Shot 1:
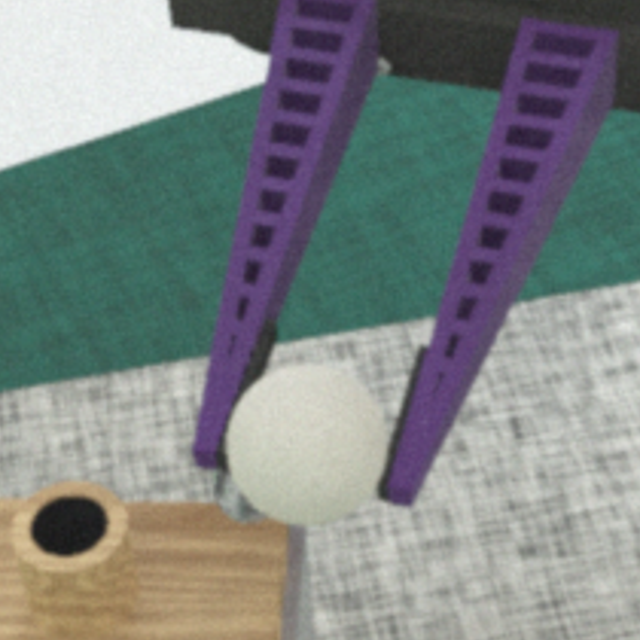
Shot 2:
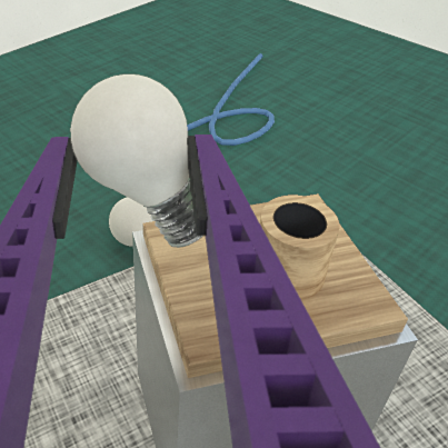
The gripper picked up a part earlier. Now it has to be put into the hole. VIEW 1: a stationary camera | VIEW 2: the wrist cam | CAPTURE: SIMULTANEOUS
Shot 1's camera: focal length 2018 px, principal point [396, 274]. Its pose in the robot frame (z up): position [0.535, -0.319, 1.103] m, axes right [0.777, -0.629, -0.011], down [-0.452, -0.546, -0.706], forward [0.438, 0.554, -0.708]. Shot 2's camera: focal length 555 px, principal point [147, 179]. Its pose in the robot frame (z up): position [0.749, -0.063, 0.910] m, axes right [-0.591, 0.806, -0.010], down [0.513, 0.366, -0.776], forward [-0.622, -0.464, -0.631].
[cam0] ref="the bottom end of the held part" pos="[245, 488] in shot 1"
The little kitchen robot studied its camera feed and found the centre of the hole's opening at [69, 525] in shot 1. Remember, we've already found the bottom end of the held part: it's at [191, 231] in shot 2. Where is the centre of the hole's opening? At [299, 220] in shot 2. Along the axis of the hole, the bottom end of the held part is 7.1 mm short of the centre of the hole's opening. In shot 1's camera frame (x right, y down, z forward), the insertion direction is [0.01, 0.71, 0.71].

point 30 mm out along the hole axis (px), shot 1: [47, 421]
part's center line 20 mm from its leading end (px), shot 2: [152, 169]
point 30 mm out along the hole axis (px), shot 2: [319, 131]
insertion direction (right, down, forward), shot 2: [0.01, 0.78, 0.63]
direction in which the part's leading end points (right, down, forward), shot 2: [0.51, 0.79, 0.33]
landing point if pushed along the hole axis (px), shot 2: [190, 250]
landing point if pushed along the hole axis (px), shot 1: [247, 511]
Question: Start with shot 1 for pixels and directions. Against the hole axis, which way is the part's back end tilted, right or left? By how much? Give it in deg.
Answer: 20° right
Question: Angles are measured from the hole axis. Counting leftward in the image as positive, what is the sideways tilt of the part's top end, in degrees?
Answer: -20°
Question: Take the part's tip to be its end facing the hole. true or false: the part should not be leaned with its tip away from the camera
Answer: true
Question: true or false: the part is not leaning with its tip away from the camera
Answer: false
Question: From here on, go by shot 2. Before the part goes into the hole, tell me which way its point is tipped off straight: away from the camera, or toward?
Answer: Toward
